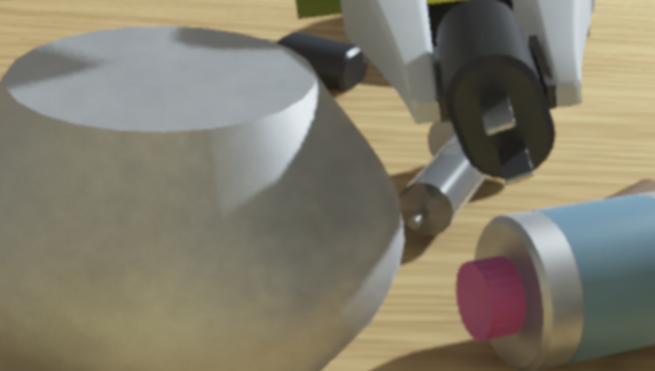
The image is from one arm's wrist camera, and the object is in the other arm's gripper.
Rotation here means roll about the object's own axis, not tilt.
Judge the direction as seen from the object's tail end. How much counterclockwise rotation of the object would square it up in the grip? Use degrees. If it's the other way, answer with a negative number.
14
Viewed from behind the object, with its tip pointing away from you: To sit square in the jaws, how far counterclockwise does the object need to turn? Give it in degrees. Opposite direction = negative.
14
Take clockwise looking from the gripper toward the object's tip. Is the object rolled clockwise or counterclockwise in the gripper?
clockwise
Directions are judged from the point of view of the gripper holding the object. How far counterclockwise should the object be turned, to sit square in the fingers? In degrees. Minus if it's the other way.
14
